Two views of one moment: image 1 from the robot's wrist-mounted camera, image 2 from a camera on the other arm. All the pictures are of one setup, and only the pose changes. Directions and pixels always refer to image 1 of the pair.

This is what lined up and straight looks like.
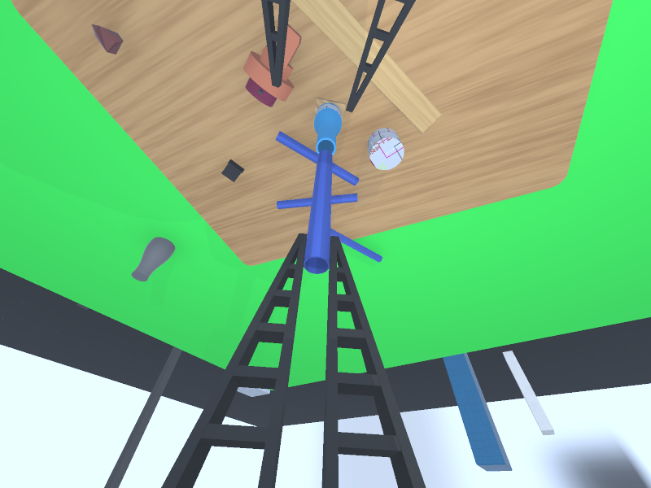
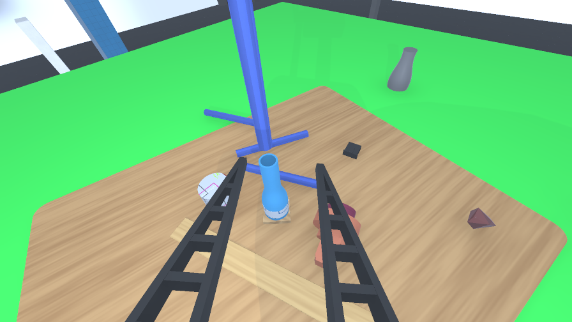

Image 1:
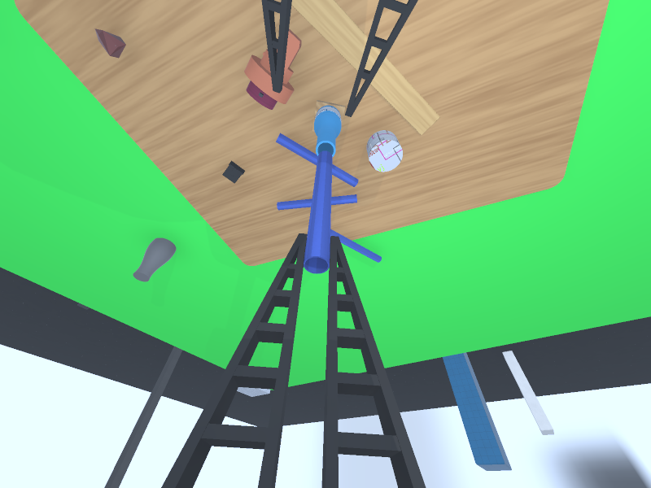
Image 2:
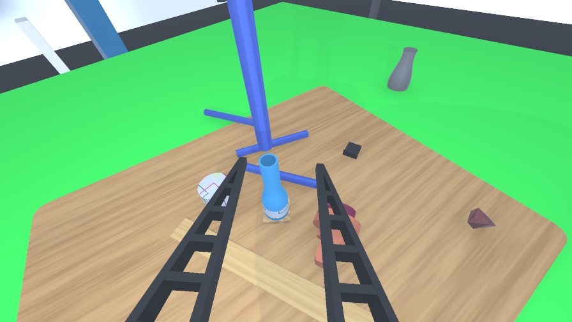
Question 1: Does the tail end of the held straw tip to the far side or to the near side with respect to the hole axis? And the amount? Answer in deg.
0°
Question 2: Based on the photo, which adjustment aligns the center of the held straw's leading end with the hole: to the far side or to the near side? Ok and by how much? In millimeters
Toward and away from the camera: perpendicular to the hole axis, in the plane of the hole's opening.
far side, 1.9 mm
